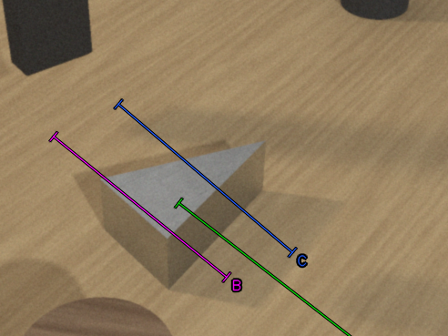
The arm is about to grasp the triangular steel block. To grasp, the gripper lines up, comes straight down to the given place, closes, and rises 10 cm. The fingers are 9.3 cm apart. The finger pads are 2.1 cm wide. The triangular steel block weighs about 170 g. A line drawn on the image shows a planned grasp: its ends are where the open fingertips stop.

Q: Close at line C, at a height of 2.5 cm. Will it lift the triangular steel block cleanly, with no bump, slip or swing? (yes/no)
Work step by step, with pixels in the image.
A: Open fingertips: (118, 104) and (292, 252)
Way in: clear.
Between the pads: nothing. They close 0.3 cm short of it.
Answer: no
